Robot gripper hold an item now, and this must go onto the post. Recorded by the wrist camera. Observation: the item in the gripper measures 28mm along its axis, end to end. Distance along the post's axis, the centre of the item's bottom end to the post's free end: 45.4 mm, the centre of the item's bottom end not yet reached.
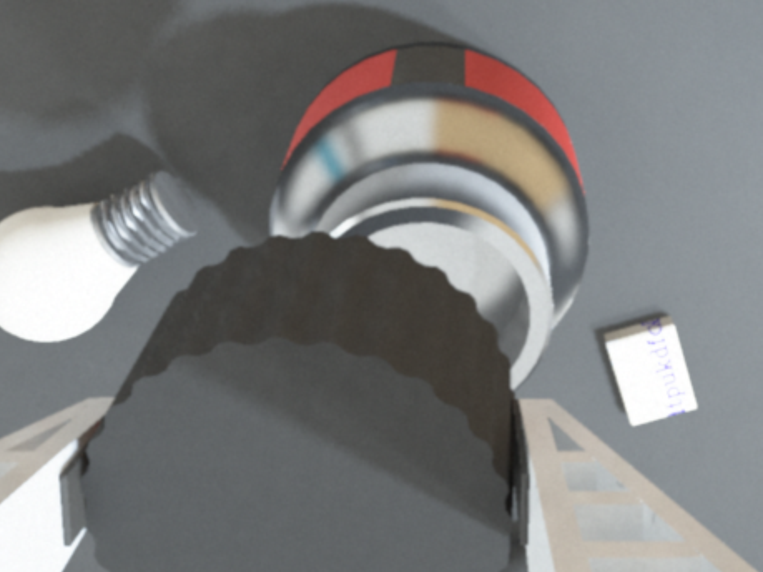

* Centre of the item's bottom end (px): [332, 396]
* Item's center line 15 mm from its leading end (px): [314, 459]
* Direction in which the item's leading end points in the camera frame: [0.01, -0.45, 0.89]
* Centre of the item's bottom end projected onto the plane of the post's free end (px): [358, 257]
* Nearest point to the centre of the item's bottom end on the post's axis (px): [416, 467]
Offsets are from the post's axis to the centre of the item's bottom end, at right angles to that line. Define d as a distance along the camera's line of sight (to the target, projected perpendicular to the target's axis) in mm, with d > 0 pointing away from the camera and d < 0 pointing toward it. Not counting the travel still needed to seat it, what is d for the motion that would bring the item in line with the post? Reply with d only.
11.1
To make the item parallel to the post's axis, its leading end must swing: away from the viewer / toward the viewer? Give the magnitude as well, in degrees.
1 degree away
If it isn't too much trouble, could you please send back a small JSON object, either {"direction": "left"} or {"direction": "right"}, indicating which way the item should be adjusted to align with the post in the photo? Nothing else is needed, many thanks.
{"direction": "right"}
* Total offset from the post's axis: 17.5 mm
